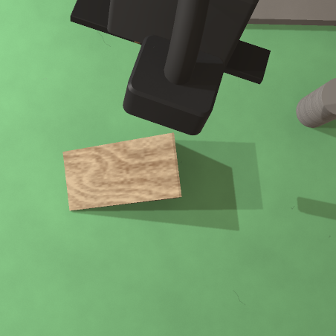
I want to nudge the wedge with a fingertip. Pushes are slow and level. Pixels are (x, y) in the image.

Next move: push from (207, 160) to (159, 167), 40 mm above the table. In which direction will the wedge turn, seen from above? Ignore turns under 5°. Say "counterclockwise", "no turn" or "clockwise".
no turn
